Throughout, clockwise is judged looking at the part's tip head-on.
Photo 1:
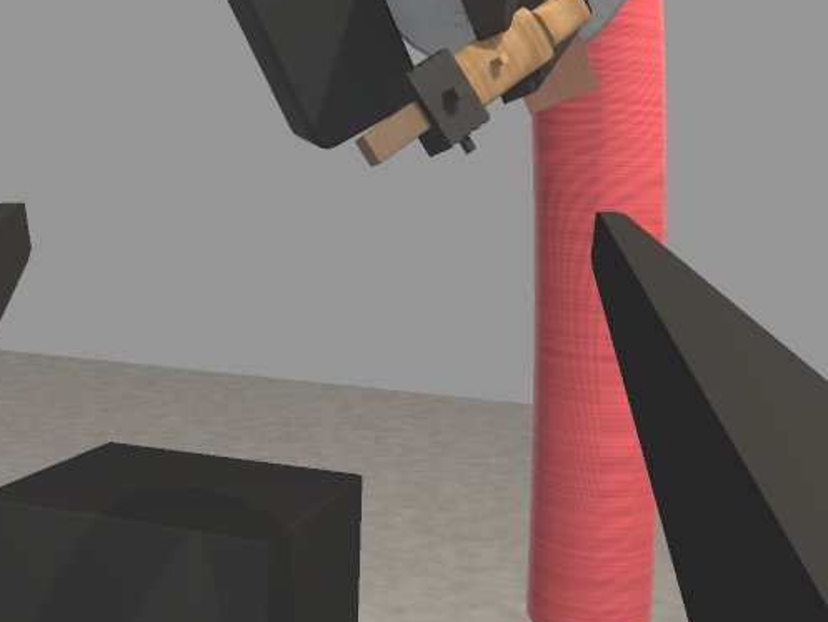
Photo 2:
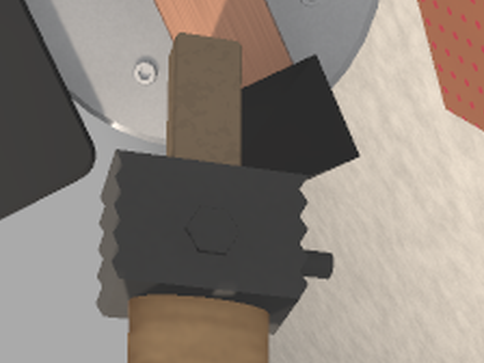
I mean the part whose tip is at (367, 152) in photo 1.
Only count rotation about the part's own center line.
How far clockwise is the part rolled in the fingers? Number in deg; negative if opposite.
-15
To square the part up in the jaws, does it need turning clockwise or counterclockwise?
Clockwise
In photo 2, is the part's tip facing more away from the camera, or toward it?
Away
